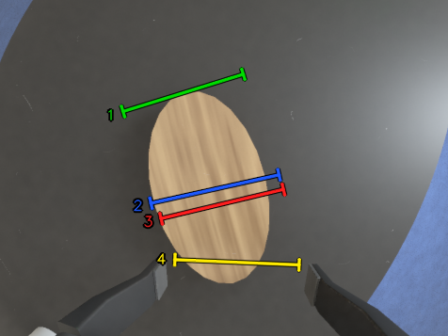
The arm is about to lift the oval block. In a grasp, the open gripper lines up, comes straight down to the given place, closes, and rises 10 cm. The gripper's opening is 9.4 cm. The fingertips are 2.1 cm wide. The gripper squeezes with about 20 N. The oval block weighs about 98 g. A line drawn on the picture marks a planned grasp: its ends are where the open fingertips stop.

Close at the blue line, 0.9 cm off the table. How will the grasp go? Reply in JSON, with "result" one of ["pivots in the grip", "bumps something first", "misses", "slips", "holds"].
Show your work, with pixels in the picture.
Open fingertips: [150, 203] and [279, 174]
Way in: clear.
The fingers overlap it by 1.2 cm from their tips.
Width at the pads: 7.5 cm
Once gripped, the pads press on it head-on.
Weight: about 98 g
Center of mass: [209, 189], 0.0 cm horizontally from the middle of where it's gripped
The pads can hold that.
Answer: {"result": "holds"}
